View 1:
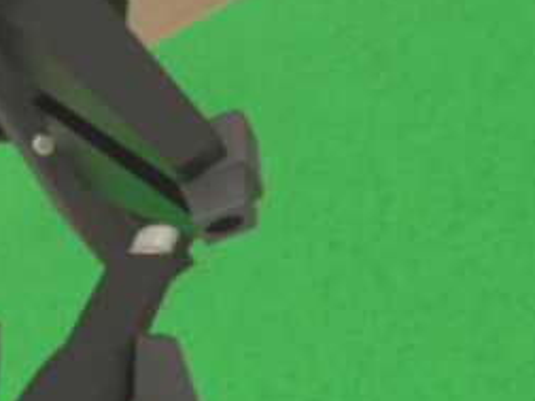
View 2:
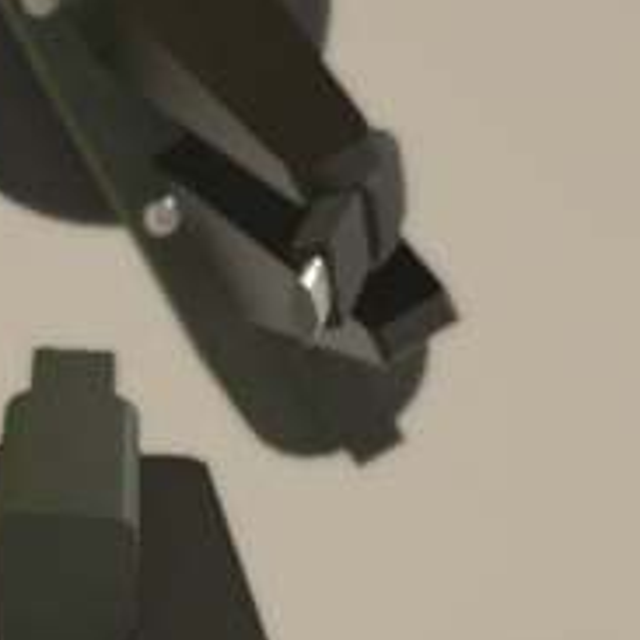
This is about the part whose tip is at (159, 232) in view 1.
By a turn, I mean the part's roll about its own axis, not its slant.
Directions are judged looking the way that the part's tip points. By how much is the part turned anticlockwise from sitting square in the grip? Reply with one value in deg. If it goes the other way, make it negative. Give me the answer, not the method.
14
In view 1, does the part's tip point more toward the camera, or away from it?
away
